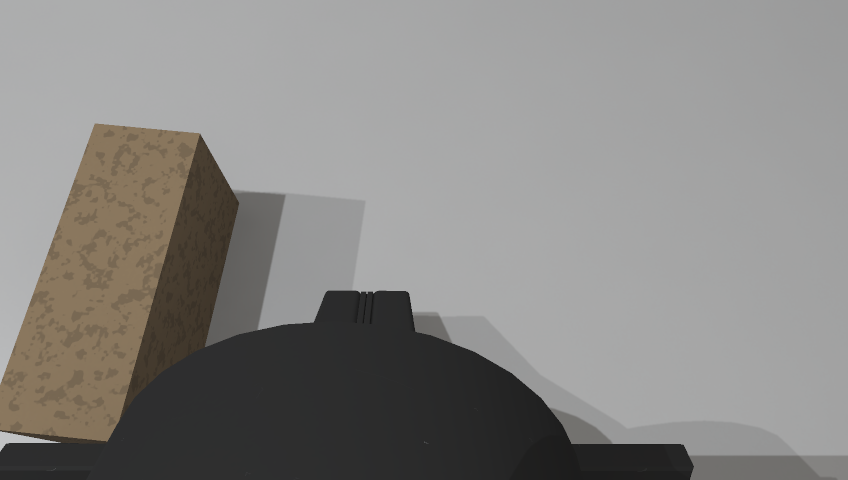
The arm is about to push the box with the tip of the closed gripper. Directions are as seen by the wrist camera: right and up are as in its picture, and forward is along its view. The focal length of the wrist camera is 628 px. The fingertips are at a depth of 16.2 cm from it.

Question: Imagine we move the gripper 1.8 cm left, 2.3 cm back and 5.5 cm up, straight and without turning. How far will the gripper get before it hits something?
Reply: All the way

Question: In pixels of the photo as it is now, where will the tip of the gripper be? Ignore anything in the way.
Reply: (275, 83)
